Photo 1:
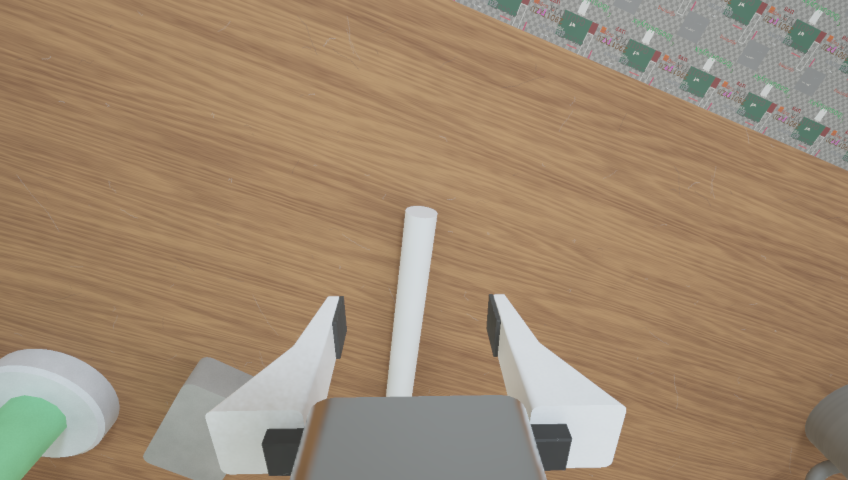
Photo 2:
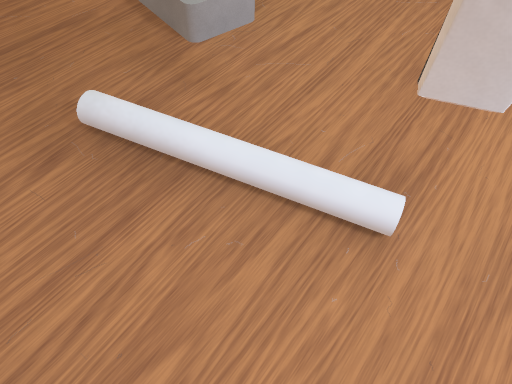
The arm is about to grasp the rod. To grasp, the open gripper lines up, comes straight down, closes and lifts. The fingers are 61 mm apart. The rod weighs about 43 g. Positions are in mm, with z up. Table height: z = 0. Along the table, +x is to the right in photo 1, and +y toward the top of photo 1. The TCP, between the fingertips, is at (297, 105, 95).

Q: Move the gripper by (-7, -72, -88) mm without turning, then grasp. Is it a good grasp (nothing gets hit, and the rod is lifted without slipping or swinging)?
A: Yes.

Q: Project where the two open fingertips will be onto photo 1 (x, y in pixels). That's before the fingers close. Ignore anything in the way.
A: (362, 324) and (451, 323)

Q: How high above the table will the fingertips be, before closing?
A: 6 mm

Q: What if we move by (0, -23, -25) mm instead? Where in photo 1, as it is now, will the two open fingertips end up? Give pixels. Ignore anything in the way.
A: (356, 321) and (476, 319)

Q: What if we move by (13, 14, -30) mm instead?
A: (378, 251) and (505, 250)
